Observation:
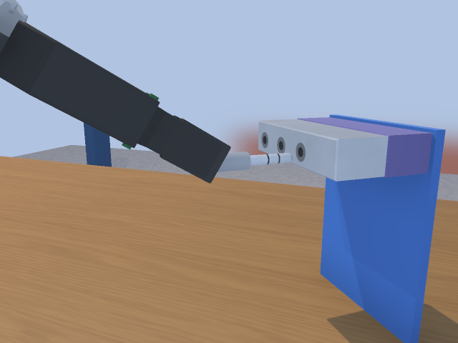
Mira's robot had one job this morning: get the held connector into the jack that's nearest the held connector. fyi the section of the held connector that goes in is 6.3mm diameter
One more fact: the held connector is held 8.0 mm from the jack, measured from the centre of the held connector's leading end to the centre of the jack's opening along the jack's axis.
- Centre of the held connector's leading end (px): [290, 157]
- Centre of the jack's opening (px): [300, 152]
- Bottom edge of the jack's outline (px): [300, 157]
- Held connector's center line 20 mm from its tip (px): [262, 159]
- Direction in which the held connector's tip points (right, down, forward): [0.94, -0.08, 0.33]
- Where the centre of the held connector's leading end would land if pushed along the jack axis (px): [301, 156]
